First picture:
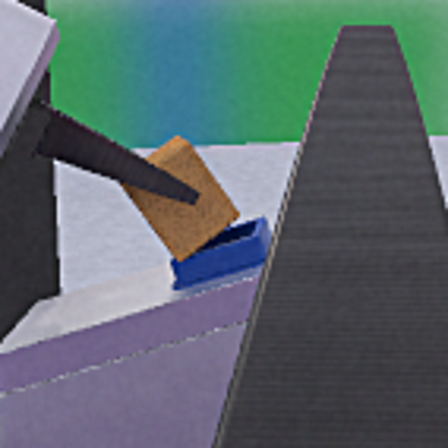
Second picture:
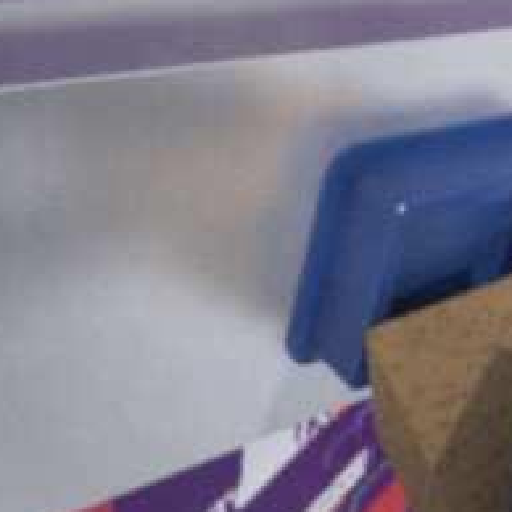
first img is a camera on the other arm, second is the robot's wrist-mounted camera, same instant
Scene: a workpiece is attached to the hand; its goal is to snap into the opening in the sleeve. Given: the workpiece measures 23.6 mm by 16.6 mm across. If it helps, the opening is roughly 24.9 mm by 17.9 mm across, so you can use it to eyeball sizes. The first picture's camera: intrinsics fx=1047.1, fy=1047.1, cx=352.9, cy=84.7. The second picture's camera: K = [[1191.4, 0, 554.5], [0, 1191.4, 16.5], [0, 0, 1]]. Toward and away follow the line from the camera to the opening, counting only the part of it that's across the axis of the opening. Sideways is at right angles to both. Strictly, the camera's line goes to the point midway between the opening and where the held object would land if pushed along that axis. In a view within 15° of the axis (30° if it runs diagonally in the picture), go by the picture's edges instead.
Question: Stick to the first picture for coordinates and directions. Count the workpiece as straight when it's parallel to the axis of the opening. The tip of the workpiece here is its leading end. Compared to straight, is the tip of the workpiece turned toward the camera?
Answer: No

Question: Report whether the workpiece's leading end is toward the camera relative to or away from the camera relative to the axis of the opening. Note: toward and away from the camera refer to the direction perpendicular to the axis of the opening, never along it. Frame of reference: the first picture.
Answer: toward

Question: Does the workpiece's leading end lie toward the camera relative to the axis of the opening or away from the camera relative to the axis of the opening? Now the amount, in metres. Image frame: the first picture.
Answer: toward, 0.0045 m

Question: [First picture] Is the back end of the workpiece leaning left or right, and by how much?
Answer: Left, 16°

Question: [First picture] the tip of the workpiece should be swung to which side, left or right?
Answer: left

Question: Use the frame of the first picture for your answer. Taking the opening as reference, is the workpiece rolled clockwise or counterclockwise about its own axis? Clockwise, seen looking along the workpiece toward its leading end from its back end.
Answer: counterclockwise
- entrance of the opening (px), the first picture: [218, 238]
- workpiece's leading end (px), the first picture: [205, 234]
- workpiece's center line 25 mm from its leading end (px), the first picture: [159, 171]
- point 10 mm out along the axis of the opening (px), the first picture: [208, 209]
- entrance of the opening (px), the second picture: [479, 270]
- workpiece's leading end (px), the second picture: [473, 335]
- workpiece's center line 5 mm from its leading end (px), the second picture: [493, 371]
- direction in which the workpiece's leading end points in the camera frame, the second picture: [-0.46, -0.55, 0.70]
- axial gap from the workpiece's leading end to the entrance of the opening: 0.0036 m
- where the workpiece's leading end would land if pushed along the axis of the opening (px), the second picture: [451, 315]
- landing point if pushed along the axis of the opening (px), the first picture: [209, 245]

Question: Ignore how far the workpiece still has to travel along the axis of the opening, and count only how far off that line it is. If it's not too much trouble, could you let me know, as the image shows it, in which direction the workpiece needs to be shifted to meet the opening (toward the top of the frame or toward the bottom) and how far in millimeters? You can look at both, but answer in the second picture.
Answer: Toward the top of the frame, 5.5 mm
